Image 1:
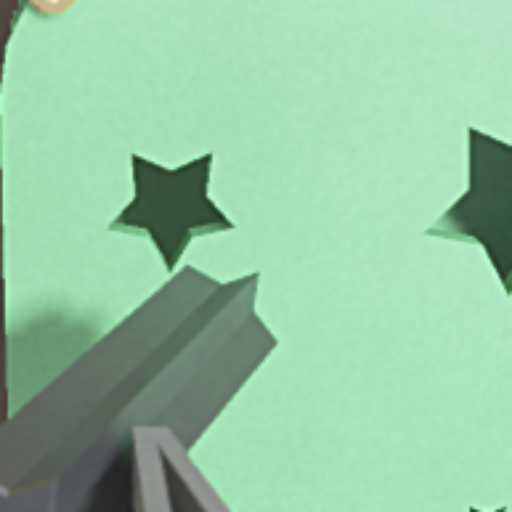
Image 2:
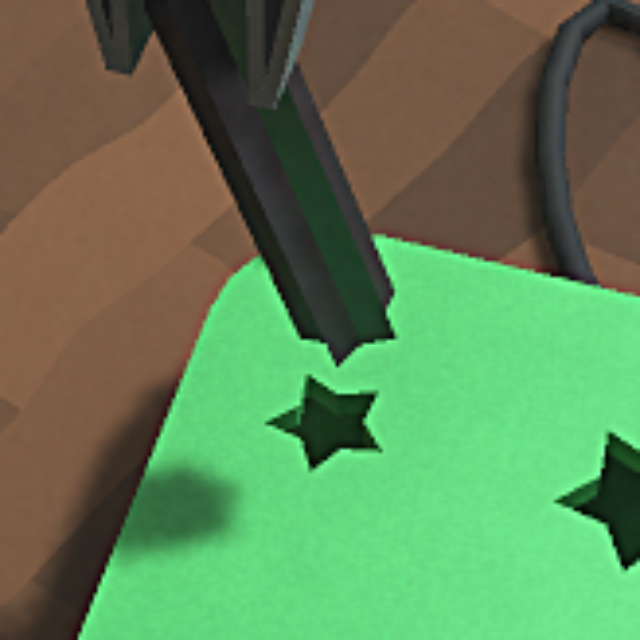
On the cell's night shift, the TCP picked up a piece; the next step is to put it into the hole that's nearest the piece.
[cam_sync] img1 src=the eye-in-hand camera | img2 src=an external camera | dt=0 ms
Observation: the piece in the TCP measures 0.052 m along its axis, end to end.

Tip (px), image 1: [222, 316]
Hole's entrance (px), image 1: [170, 207]
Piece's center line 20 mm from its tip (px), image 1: [156, 383]
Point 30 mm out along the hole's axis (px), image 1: [193, 289]
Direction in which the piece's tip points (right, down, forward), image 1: [0.36, -0.36, 0.86]
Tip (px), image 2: [353, 327]
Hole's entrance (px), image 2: [328, 422]
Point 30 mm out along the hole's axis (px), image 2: [337, 247]
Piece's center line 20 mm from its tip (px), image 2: [292, 190]
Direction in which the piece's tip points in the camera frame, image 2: [0.33, 0.60, 0.73]
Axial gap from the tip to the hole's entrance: 23.5 mm
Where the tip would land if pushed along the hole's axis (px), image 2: [345, 460]
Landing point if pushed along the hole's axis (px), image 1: [201, 249]
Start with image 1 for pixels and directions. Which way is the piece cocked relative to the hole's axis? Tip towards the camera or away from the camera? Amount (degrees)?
7° away
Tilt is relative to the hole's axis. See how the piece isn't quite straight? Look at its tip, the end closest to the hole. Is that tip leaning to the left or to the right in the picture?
Right
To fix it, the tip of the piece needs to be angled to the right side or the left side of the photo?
It needs to be angled to the left side.
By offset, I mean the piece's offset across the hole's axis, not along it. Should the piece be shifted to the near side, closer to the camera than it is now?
Yes
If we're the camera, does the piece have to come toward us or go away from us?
toward us
